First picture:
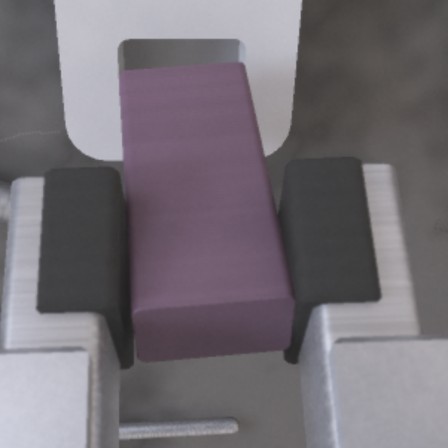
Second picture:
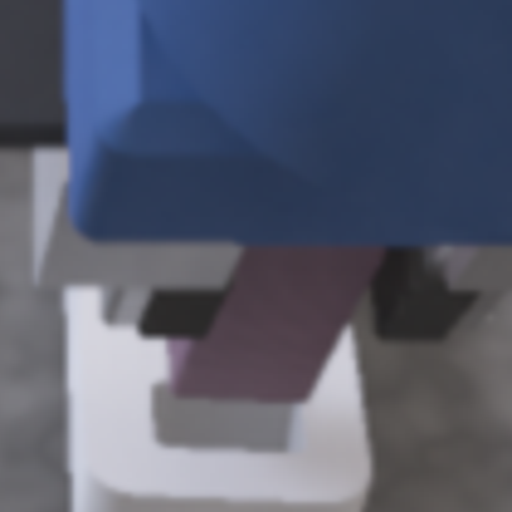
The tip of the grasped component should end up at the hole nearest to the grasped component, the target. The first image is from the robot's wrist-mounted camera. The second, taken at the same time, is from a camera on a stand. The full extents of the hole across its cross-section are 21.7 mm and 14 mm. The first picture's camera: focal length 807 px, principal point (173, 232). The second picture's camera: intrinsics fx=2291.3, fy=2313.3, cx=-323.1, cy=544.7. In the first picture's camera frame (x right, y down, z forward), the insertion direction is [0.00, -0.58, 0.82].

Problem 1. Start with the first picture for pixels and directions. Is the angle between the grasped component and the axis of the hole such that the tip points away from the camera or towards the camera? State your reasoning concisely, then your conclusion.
Tip at (182, 95)
30 mm back along its center line: (201, 238)
If it were straight, that would be at (184, 196)
The difference has a component of 46.0 px away from the camera
At about 6.18 px/mm, that's 46.0 / 6.18 = 7.4 mm
Its back end leans asin(7.4 / 30) = 14° that way, so its tip points towards the camera
=> Towards
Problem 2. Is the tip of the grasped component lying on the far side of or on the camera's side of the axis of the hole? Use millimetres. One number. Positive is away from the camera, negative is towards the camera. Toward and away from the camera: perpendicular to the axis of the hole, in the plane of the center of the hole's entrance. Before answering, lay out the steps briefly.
The first picture: tip at (182, 95), hole at (181, 77)
The second picture: tip at (237, 364), hole at (227, 416)
Let g be the gap along the axis, d the offset away from the first picture's camera, and s the offset to the right in the first picture
s ≈ 0.1 mm
In the first picture it looks 2.8 mm out along the axis: 0.41 g + 0.91 d = 2.8
In the second picture it looks 7.4 mm out along the axis: 0.72 g - 0.68 d + 0.15 s = 7.4
Solving: g = 9.2 mm, d = -1.1 mm
=> -1.1
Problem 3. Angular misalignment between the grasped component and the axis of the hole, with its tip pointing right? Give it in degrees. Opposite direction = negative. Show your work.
Tip at (182, 95)
30 mm back along its center line: (201, 238)
If it were straight, that would be at (184, 196)
The difference has a component of 17.0 px right
At about 7.45 px/mm, that's 17.0 / 7.45 = 2.3 mm
Its back end leans asin(2.3 / 30) = 4° that way, so its tip points left
=> -4
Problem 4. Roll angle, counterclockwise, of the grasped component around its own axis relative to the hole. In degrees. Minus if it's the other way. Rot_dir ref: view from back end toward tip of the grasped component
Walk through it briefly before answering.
Across its tip, its midline runs from (121, 100) to (244, 90)
Matched to the hole, that would run from (121, 98) to (244, 93)
So it's rolled about 2° counterclockwise
=> 2
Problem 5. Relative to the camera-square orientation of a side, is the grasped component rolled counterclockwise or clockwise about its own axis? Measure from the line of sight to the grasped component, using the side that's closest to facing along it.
Clockwise
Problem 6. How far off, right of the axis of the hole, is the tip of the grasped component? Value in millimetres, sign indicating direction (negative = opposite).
0.1
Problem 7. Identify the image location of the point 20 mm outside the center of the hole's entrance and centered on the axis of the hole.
(182, 133)
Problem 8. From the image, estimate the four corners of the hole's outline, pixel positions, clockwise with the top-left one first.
(116, 39), (247, 38), (243, 114), (120, 114)
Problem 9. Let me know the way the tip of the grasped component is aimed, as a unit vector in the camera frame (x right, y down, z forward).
[-0.08, -0.76, 0.65]
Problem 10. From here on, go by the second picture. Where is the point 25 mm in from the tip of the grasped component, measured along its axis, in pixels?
(282, 264)
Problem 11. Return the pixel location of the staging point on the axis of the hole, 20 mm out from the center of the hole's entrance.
(248, 312)
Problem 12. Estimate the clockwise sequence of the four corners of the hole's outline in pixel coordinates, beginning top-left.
(149, 379), (299, 385), (308, 454), (154, 447)
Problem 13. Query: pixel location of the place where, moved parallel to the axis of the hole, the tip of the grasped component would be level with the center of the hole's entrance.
(227, 411)
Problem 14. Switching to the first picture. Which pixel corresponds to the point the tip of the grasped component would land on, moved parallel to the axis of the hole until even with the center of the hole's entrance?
(182, 72)
